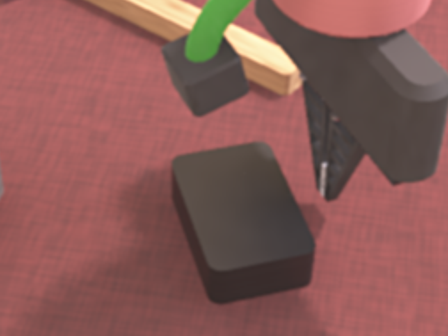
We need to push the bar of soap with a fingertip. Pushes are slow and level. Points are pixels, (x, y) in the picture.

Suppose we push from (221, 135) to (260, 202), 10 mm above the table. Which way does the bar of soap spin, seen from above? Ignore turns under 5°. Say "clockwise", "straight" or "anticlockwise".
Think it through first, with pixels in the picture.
In the picture, it goes mostly down.
The center of mass is at (240, 219).
The push's line passes right of the center of mass.
Pushing down, right of the center of mass, turns it clockwise.
Answer: clockwise
